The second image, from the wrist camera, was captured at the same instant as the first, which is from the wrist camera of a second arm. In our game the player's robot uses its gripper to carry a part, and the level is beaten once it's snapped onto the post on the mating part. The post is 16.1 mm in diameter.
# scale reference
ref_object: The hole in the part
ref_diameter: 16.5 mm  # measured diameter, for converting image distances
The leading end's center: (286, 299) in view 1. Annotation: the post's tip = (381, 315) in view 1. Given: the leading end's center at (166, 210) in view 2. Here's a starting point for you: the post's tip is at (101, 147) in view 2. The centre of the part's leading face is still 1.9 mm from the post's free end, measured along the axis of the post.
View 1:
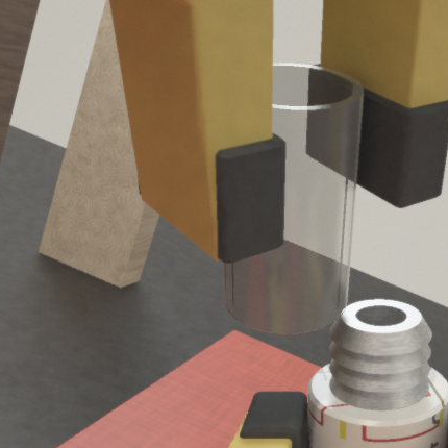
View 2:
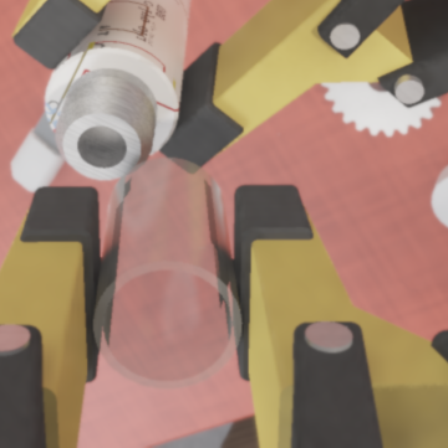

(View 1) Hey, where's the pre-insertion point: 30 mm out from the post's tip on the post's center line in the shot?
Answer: (387, 119)

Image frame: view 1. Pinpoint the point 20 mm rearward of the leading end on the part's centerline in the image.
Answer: (289, 181)

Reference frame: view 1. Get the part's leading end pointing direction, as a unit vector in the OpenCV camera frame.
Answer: [-0.09, 0.83, 0.55]

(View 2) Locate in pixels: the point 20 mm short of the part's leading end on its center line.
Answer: (167, 272)

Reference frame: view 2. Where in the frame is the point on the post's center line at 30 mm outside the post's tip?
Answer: (72, 268)

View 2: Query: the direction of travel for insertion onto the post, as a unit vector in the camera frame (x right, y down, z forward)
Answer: [0.06, -0.48, 0.88]

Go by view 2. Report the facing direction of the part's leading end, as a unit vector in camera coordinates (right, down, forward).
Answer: [-0.01, -0.32, 0.95]

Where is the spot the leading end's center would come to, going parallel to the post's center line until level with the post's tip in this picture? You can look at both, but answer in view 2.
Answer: (167, 203)

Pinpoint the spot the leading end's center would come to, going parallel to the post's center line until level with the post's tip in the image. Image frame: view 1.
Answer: (286, 310)

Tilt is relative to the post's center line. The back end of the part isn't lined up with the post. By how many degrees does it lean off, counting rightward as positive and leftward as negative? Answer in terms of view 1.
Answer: +3°

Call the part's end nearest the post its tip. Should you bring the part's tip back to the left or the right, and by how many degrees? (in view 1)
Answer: The right, 3°

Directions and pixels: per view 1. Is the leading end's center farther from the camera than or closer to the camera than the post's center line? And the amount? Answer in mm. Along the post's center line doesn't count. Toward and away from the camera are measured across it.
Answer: 1.9 mm farther

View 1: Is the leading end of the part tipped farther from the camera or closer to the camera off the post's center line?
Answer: Farther

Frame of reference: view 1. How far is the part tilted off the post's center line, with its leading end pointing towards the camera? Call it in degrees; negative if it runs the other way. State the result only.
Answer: -10
